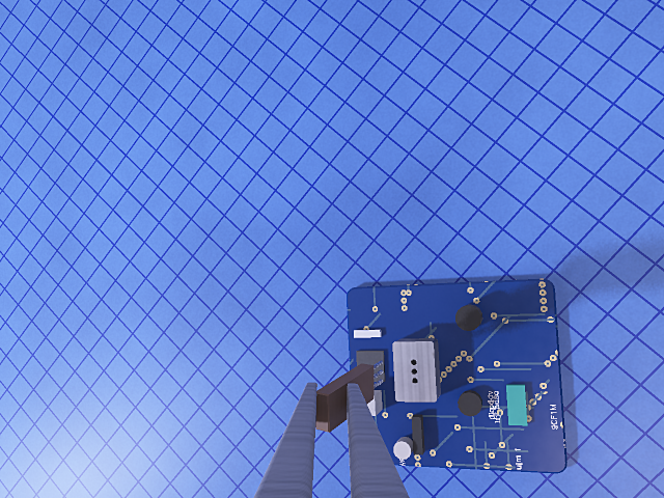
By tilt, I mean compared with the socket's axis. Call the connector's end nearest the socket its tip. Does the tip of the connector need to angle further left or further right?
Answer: Further left
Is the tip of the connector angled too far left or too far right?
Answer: Too far right
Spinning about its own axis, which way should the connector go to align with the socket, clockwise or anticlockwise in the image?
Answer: It should go anticlockwise.
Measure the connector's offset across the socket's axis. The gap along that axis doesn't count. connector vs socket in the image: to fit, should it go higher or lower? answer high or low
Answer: low
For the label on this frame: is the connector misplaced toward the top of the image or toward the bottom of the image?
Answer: Top
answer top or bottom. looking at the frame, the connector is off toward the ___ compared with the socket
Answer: top
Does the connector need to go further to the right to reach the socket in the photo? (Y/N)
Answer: Y
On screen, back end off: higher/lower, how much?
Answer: Lower, 8.7°
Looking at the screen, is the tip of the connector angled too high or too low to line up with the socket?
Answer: Too high
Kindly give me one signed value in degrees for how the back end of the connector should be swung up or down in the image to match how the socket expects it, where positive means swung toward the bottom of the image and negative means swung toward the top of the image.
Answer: -8.7°
